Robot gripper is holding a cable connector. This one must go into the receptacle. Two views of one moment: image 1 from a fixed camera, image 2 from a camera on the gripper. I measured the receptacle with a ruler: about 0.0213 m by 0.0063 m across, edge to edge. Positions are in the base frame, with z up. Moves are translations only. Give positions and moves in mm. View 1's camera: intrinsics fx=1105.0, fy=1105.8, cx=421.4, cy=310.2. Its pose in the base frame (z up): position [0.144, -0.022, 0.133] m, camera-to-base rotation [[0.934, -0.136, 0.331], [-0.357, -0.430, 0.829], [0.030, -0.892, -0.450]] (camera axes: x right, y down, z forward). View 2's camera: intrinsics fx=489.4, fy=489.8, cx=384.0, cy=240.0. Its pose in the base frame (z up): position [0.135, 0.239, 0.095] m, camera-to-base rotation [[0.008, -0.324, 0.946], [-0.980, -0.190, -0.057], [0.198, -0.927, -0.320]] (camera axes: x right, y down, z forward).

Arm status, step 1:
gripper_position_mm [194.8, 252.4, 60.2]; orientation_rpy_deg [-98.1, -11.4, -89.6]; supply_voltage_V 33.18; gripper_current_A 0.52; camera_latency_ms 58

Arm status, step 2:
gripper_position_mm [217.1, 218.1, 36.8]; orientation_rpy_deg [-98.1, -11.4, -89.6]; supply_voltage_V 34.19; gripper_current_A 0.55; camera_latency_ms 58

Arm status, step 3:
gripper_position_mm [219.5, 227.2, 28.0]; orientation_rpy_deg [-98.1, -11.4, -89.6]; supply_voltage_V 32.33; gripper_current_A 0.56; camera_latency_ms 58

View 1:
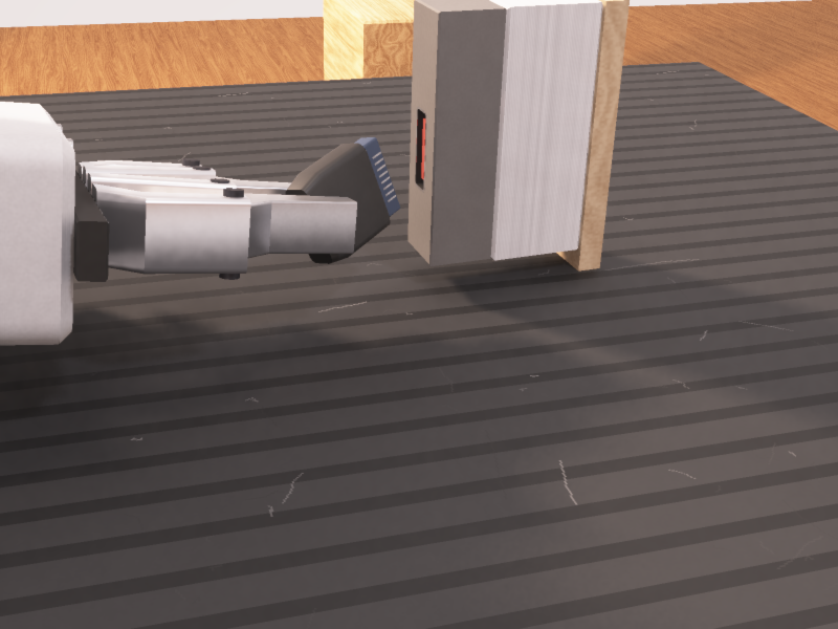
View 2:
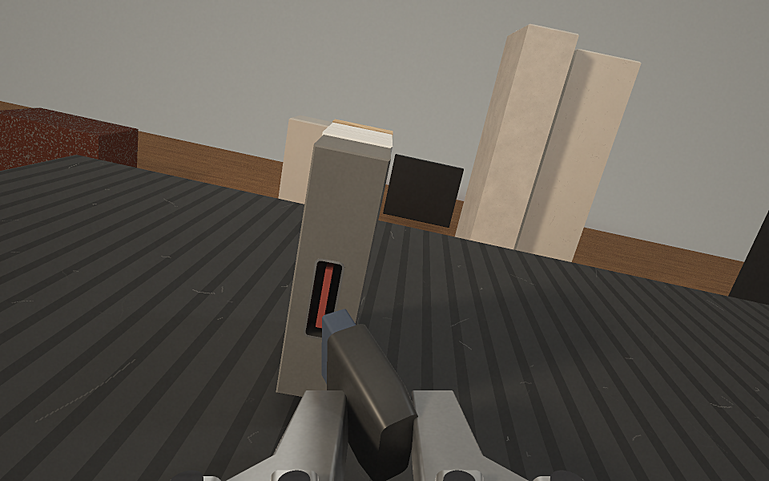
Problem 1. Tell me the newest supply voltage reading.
32.33 V

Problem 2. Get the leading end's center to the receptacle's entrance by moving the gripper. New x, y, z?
[232.3, 231.7, 31.9]

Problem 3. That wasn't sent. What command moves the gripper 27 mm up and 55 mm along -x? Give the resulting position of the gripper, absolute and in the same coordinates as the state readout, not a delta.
[164.5, 227.2, 55.0]
